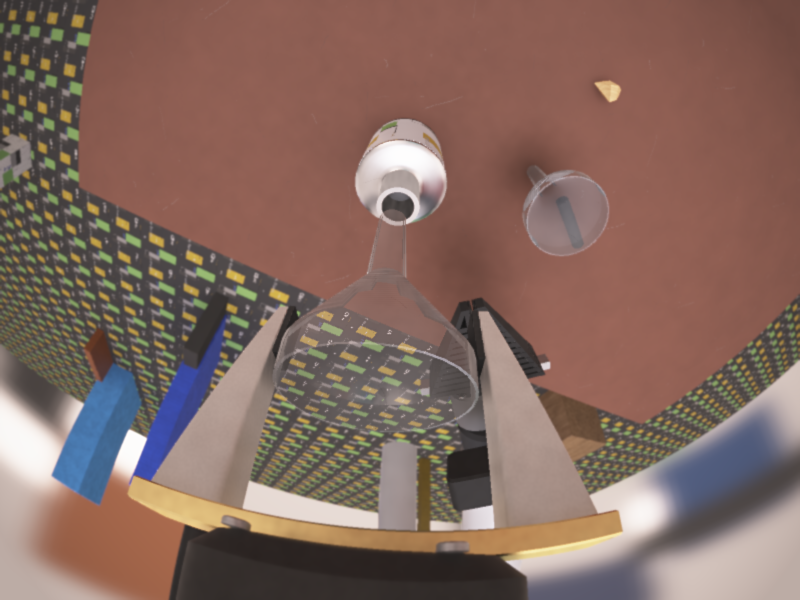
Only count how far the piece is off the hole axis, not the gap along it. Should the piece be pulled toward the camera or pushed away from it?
pushed

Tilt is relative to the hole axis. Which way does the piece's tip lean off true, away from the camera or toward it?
Toward

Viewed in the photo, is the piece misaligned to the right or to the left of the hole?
Left

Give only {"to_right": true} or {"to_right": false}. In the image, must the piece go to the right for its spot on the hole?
{"to_right": true}

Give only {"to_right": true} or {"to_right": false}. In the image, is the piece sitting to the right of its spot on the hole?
{"to_right": false}
